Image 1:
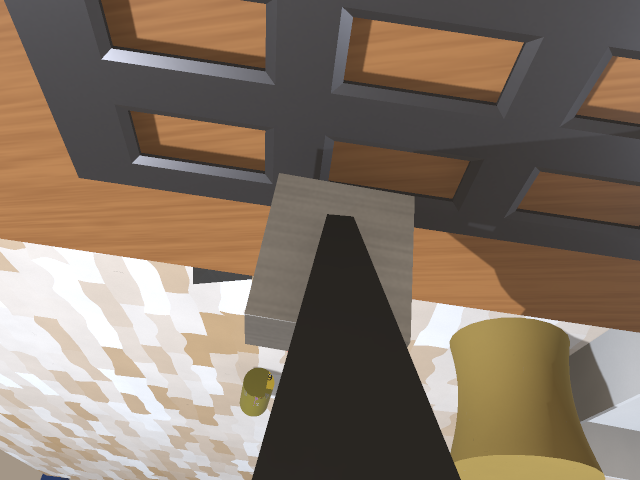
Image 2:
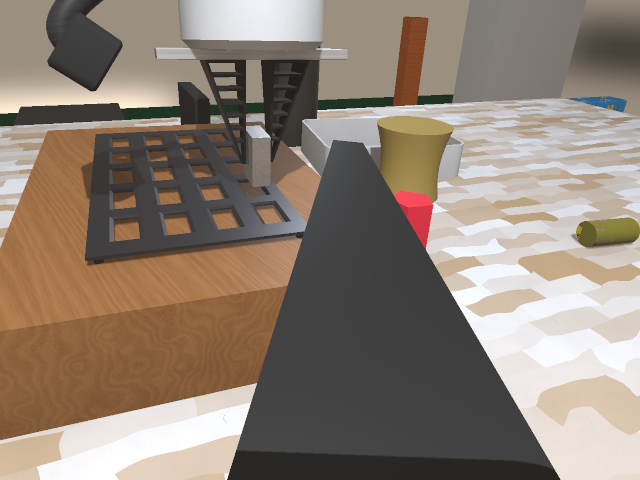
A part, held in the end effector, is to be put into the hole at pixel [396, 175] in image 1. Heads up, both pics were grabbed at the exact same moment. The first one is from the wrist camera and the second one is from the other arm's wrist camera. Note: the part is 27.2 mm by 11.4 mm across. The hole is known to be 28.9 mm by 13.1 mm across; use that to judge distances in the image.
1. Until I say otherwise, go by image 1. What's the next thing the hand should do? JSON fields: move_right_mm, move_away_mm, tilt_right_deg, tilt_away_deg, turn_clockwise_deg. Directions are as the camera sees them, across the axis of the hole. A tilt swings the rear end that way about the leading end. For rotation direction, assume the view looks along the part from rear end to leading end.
{"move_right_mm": 10.8, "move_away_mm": 1.0, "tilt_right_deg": 1, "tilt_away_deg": 0, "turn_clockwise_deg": -1}
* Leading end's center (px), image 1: (342, 203)
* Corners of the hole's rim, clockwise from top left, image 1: (333, 144), (471, 164), (452, 204), (327, 186)
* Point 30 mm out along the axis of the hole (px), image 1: (391, 294)
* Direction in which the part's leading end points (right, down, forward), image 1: [0.13, -0.79, 0.59]
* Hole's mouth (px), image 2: (252, 186)
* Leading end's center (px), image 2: (256, 178)
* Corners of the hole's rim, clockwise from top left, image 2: (238, 180), (256, 179), (267, 193), (248, 195)
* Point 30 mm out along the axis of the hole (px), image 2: (251, 144)
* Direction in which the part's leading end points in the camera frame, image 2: [-0.05, 0.88, 0.46]
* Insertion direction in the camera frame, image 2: [-0.05, 0.89, 0.45]
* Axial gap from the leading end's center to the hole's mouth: 9.7 mm
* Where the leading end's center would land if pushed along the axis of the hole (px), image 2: (256, 192)
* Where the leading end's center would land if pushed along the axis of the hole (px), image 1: (346, 169)

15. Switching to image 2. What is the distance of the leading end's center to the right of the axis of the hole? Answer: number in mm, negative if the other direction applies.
2.8

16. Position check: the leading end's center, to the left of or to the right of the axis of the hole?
Right
